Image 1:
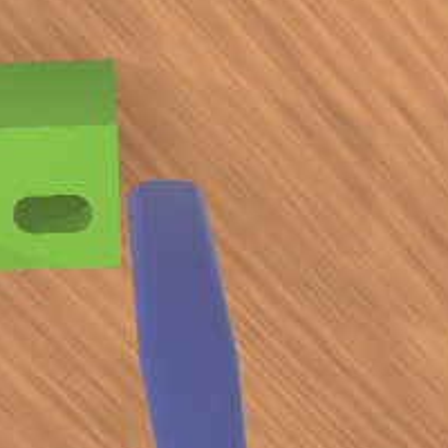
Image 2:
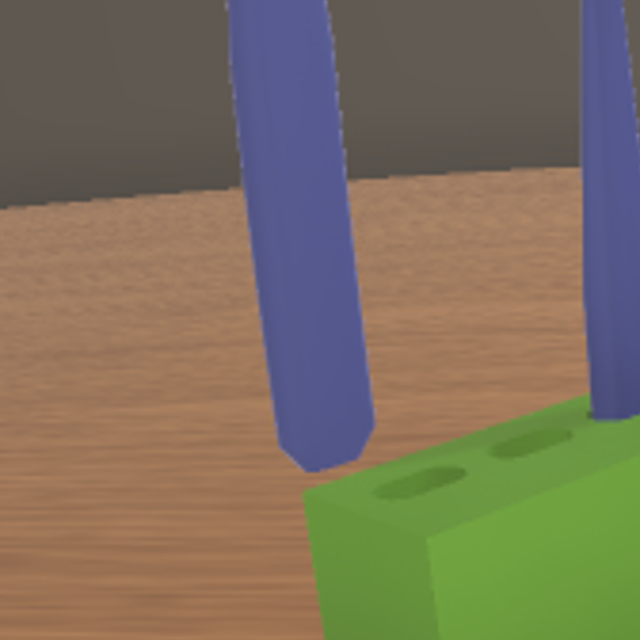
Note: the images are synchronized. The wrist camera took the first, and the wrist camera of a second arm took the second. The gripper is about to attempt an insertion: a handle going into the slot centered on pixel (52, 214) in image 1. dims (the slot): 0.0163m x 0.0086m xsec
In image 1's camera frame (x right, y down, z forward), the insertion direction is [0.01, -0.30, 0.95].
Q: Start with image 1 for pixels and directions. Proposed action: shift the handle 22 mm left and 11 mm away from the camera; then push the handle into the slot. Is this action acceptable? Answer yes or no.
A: Yes. It's already straight, so go ahead.
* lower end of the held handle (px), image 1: x=163, y=189
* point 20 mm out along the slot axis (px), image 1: x=50, y=264
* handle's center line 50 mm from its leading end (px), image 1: x=185, y=342
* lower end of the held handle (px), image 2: x=331, y=462
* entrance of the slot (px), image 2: x=419, y=482
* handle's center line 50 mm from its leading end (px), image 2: x=286, y=95
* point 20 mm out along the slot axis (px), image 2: x=405, y=356
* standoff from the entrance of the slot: 12 mm
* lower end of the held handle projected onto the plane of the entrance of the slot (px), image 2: x=342, y=542
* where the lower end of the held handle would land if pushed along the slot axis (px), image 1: x=159, y=162
